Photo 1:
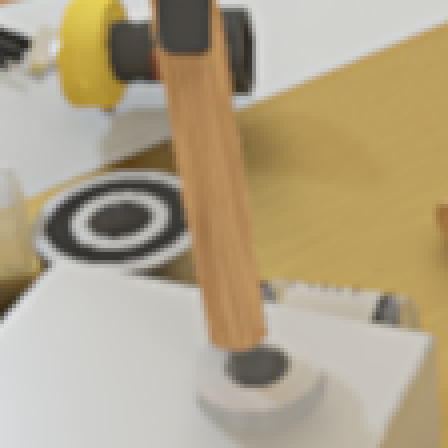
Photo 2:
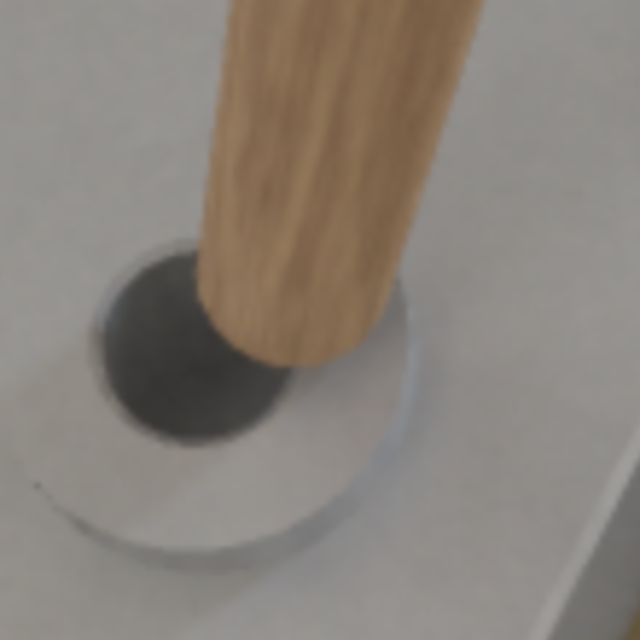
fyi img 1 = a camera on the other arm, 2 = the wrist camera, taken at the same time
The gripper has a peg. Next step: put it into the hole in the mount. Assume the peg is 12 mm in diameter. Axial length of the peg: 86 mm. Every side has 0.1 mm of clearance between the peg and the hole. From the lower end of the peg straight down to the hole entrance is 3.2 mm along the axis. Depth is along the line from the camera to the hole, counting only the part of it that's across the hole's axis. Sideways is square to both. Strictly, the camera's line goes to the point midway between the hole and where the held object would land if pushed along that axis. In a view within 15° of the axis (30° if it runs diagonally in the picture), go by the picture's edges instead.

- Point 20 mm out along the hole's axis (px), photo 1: [244, 286]
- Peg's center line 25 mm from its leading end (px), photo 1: [219, 220]
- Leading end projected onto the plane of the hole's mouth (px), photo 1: [240, 347]
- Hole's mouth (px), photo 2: [196, 341]
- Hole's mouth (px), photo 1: [257, 365]
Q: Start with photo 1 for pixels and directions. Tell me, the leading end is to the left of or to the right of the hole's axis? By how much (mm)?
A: 2.8 mm left
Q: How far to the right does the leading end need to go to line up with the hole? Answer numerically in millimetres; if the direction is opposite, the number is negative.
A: 2.8
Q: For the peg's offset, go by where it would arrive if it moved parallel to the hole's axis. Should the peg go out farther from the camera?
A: No
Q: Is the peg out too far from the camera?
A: Yes
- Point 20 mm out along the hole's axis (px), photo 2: [145, 234]
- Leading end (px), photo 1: [238, 335]
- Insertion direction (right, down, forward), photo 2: [0.07, 0.13, 0.99]
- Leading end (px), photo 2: [293, 272]
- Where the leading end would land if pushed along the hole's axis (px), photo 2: [299, 289]
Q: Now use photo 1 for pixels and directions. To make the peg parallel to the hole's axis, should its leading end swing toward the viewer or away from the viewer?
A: Away
